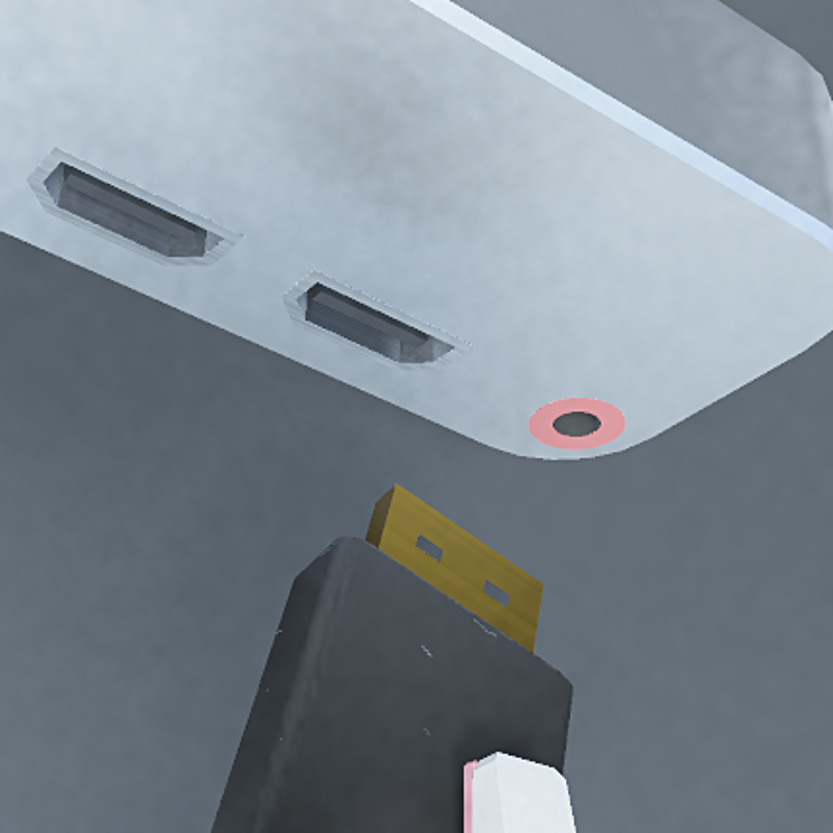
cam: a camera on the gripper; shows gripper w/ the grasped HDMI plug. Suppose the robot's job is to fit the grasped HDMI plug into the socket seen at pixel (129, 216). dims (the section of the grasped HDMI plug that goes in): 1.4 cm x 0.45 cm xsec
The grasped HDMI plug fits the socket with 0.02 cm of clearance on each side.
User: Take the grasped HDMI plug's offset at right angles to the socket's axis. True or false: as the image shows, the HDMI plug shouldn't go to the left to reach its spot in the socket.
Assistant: False
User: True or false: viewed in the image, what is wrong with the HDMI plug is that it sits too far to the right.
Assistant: True
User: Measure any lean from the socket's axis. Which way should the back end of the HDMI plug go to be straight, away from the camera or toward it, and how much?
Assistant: Away from the camera, 18 degrees.
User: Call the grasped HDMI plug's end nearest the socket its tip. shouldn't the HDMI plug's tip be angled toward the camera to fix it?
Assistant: yes
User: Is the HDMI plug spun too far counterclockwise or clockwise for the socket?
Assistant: Counterclockwise
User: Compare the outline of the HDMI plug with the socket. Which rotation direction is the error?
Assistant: Counterclockwise
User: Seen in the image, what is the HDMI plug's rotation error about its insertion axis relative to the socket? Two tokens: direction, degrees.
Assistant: anticlockwise 3
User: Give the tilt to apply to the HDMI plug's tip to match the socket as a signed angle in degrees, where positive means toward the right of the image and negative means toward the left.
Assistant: -11°
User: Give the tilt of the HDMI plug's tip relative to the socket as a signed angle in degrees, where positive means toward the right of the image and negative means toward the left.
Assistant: +11°
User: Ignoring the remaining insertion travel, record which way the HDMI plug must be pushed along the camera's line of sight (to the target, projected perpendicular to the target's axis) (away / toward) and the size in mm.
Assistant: Toward, 10.4 mm
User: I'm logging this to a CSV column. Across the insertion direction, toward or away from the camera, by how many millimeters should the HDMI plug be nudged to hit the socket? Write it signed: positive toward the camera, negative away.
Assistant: 10.4
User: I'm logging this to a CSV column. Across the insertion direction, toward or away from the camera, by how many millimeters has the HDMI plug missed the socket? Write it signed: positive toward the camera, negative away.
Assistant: -10.4
